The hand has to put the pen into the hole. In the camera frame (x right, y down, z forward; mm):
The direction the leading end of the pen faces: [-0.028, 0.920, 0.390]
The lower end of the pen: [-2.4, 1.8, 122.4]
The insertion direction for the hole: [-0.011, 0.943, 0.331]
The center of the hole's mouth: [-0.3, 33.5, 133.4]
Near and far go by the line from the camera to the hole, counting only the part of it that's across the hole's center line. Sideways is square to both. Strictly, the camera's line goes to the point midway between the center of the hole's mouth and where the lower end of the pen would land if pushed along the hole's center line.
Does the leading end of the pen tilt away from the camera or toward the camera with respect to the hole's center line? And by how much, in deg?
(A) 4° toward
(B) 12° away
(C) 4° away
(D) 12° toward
C

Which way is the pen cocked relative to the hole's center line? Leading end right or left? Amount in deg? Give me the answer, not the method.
1° left

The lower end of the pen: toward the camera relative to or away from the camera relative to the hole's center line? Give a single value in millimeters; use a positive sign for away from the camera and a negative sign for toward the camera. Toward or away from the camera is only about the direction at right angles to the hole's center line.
0.1

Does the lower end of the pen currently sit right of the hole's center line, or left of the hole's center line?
left
